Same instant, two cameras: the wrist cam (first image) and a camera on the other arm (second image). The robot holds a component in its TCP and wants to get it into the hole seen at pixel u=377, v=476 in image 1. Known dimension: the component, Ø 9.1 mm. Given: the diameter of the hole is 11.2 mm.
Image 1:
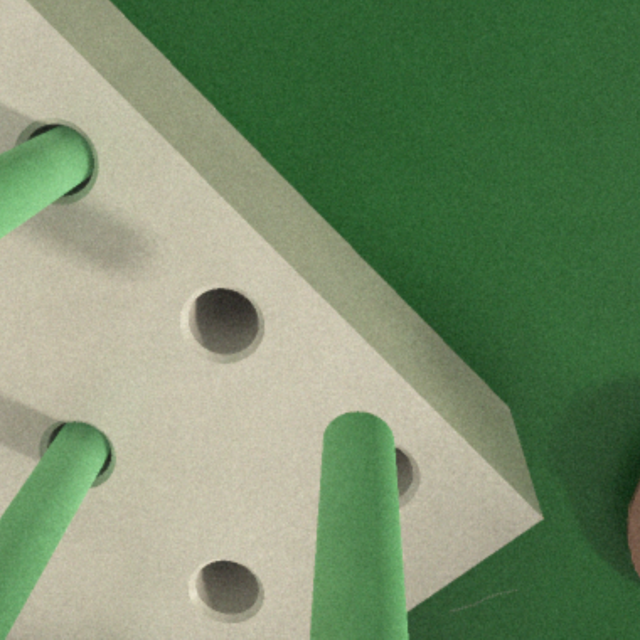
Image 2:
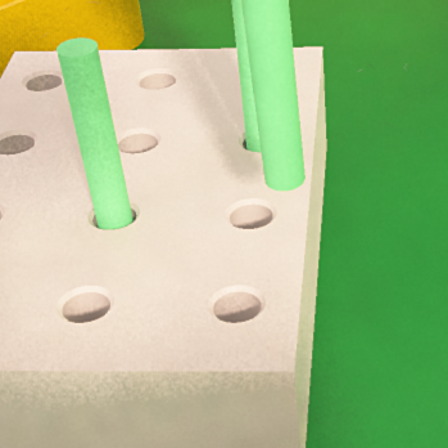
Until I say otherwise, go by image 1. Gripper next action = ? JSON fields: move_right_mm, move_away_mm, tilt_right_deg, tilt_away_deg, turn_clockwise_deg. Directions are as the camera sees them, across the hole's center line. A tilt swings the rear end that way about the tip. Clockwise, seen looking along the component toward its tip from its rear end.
{"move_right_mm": 2.8, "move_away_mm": 19.6, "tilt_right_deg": -1, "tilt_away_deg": -3, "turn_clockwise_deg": 0}
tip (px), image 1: (358, 442)
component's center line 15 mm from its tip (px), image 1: (358, 520)
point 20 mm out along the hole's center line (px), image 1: (378, 558)
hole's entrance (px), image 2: (236, 303)
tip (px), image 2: (285, 178)
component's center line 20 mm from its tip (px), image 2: (276, 100)
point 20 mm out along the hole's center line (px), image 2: (227, 232)
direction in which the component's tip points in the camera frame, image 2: [0.06, 0.67, 0.74]
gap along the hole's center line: 22.8 mm
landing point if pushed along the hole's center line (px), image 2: (291, 259)
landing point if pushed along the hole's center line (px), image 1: (361, 364)
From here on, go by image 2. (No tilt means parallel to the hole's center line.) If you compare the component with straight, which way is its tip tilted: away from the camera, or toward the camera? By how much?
Away from the camera, 3 degrees
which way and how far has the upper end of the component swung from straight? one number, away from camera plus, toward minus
-3°
